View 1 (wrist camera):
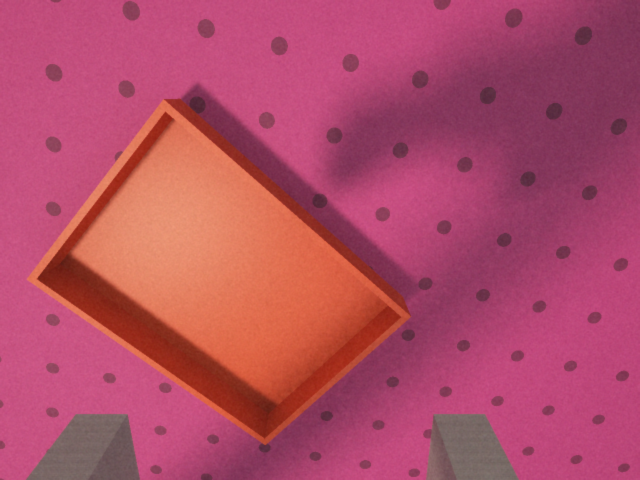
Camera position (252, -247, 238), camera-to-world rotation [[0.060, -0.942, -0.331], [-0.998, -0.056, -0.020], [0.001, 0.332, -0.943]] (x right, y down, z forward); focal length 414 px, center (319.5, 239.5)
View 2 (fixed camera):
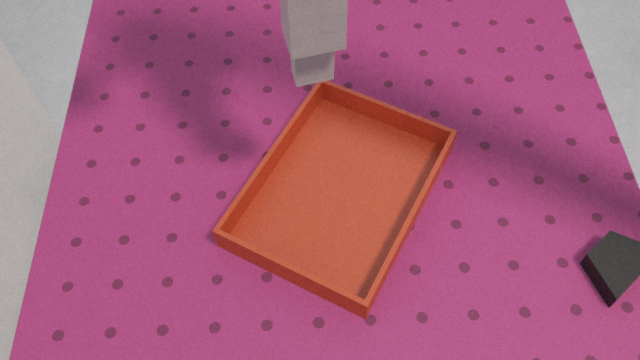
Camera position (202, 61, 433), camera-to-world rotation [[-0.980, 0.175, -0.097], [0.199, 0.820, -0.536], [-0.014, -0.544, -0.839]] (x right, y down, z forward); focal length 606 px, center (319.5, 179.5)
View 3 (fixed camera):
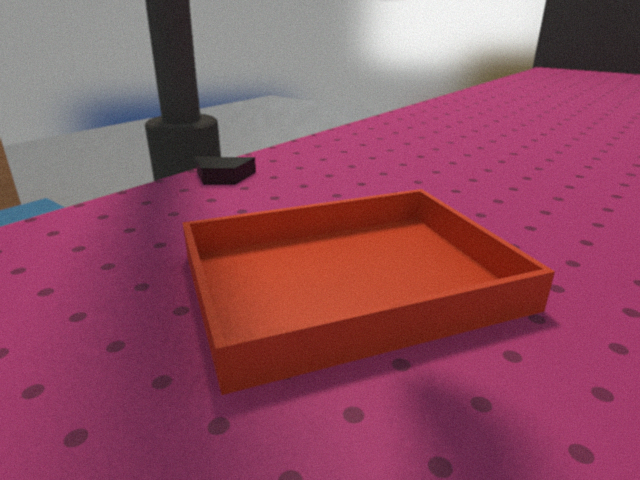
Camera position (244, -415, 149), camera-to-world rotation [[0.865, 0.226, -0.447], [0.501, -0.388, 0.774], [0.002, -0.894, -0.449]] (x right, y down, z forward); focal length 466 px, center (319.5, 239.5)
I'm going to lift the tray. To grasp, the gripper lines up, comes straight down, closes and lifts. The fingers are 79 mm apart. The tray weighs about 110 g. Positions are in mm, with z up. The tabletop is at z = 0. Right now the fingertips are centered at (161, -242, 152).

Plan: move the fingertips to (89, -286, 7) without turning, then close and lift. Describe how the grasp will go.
It's held firmly, and lifts cleanly.
